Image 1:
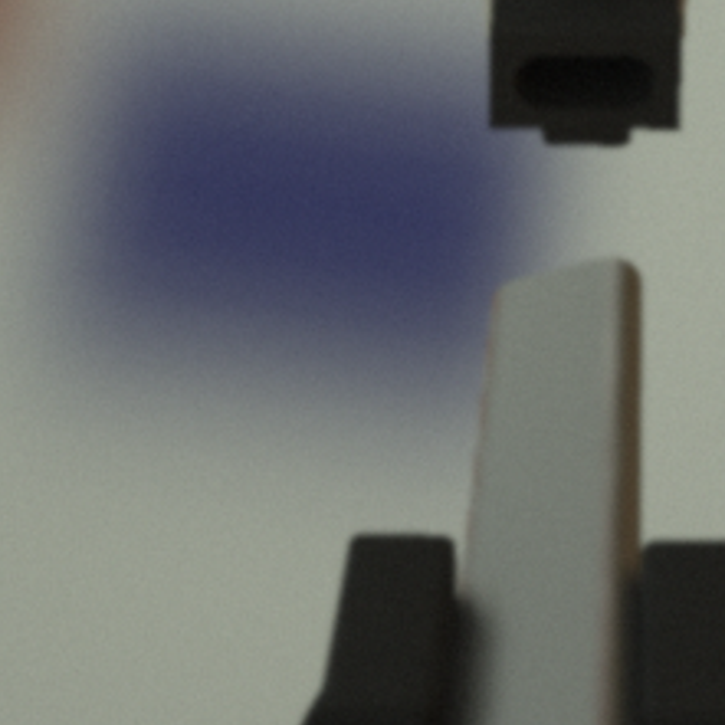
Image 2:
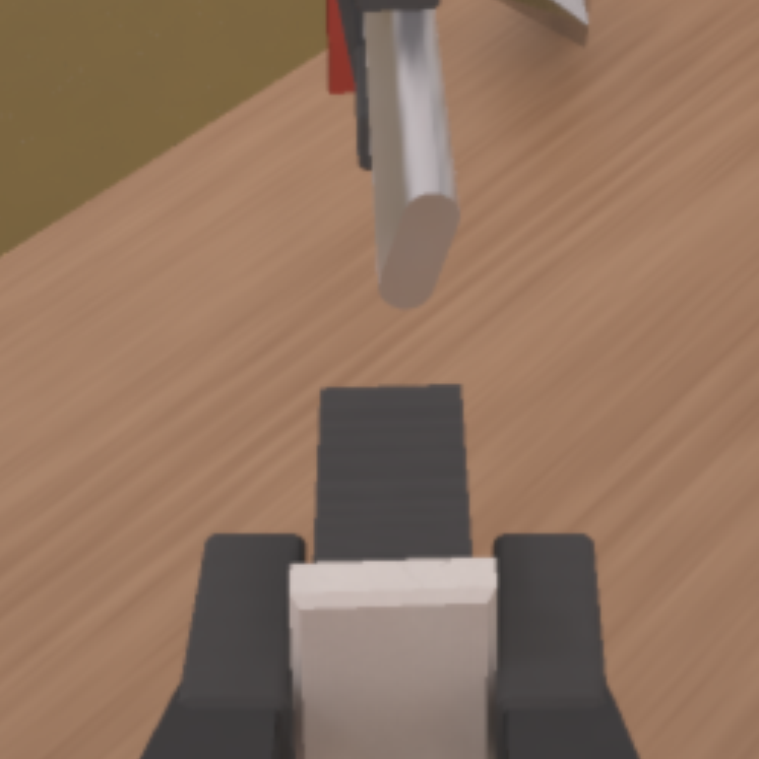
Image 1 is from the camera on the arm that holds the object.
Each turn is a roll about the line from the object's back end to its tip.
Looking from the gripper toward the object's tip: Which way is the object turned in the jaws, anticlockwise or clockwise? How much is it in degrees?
18° anticlockwise

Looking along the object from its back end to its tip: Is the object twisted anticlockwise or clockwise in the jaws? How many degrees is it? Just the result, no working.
18° anticlockwise

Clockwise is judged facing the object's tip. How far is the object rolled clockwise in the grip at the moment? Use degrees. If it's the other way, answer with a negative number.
+18

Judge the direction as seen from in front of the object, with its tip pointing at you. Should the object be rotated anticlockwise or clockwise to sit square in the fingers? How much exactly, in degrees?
18° anticlockwise
